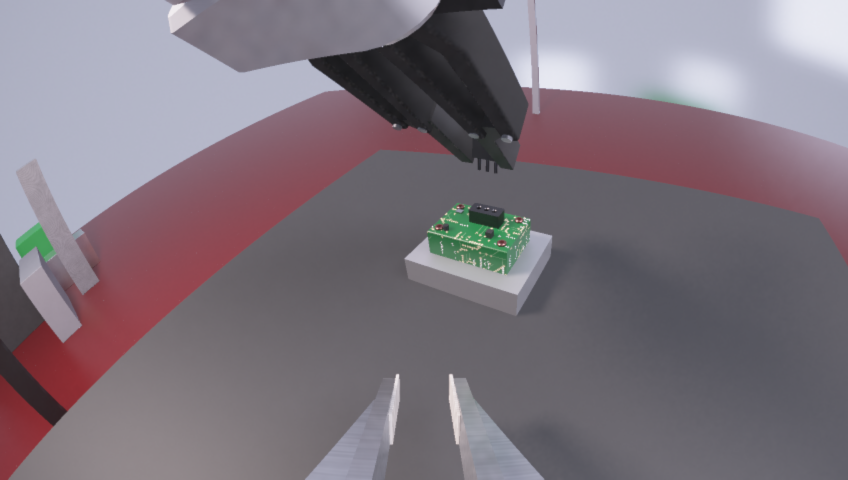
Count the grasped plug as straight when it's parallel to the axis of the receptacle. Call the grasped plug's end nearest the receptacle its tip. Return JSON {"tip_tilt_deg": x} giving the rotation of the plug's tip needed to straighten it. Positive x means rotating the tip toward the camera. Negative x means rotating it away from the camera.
{"tip_tilt_deg": -5}
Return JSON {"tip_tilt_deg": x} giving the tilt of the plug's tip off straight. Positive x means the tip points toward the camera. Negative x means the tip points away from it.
{"tip_tilt_deg": 5}
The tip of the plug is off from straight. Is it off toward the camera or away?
toward
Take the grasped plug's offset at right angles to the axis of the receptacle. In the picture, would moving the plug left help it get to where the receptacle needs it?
Yes
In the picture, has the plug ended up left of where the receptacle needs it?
No
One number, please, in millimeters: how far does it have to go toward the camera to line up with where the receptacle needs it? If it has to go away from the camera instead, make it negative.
-2 mm
